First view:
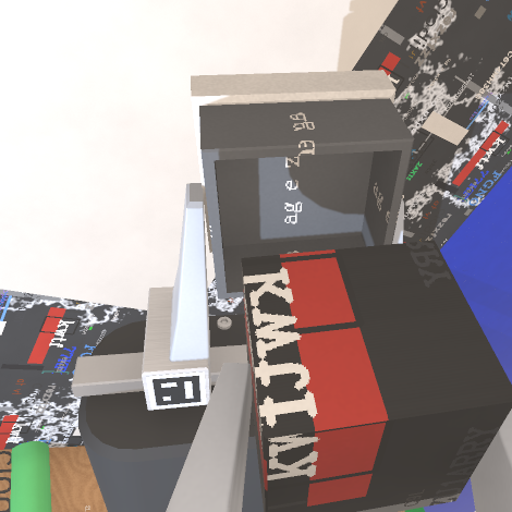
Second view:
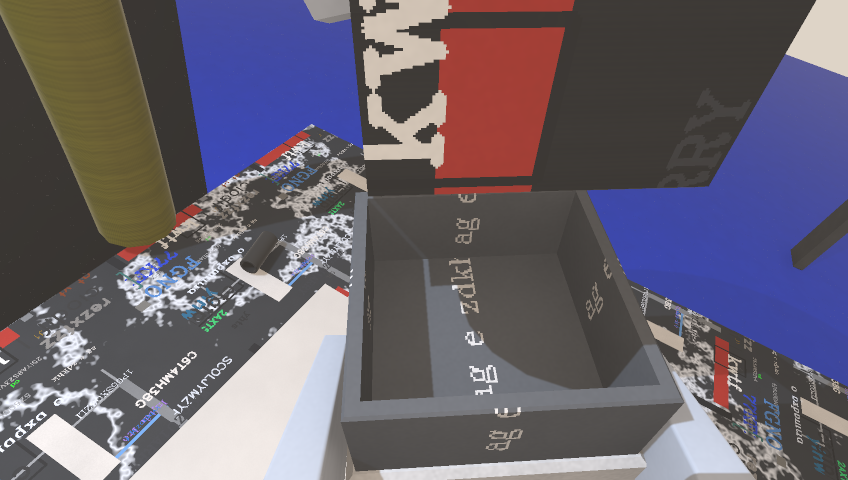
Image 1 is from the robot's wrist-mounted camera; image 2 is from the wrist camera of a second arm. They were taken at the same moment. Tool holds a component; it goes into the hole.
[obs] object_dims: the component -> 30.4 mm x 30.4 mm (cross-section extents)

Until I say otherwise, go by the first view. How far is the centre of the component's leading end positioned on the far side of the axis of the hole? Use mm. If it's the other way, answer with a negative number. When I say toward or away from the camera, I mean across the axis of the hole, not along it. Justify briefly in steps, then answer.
The first view: leading end at (332, 311), hole at (306, 227)
The second view: leading end at (509, 104), hole at (488, 275)
Let g be the gap along the axis, d the offset away from the first view's camera, and s the offset to the right in the first view
s ≈ 0.7 mm
In the first view it looks 15.2 mm out along the axis: 0.67 g + 0.75 d = 15.2
In the second view it looks 19.1 mm out along the axis: 0.65 g - 0.67 d + 0.37 s = 19.1
Solving: g = 26.0 mm, d = -2.9 mm
Answer: -2.9
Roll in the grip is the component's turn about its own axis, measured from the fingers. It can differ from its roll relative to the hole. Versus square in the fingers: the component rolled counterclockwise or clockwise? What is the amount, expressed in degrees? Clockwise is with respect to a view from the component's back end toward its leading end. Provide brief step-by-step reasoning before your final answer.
Across its leading end, its midline runs from (244, 321) to (415, 302)
Square in the fingers, that would run from (244, 321) to (415, 302)
So it's rolled about 0°
Answer: 0°
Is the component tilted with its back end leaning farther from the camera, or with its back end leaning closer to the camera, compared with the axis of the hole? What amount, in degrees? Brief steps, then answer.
Leading end at (332, 311)
20 mm back along its center line: (361, 416)
If it were straight, that would be at (360, 416)
The difference has a component of 0.1 px farther from the camera
At about 3.29 px/mm, that's 0.1 / 3.29 = 0.0 mm
Its back end leans asin(0.0 / 20) = 0° that way
Answer: 0°
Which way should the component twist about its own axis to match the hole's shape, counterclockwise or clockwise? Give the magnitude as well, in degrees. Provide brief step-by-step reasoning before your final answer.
Across its leading end, its midline runs from (244, 321) to (415, 302)
Matched to the hole, that would run from (244, 321) to (415, 302)
So it's rolled about 0°
Answer: 0°
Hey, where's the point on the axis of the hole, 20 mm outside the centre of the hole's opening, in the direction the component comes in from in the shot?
(324, 297)
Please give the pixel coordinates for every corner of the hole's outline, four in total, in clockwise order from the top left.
(214, 160), (402, 150), (377, 278), (226, 293)
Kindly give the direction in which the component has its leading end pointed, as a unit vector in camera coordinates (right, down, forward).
[-0.18, -0.68, 0.71]
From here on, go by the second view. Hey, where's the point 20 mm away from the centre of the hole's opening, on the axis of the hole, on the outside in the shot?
(506, 165)
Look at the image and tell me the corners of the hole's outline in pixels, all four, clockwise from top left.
(367, 198), (575, 191), (660, 384), (360, 401)
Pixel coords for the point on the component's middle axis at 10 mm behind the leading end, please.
(524, 10)
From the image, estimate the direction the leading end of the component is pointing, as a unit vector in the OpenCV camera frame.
[-0.01, 0.69, 0.72]
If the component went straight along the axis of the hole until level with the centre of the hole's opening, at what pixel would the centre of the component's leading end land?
(485, 260)
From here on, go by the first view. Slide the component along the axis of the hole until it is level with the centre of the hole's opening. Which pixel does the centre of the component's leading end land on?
(307, 217)
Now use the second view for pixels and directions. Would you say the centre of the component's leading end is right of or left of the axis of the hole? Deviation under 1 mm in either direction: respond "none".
none
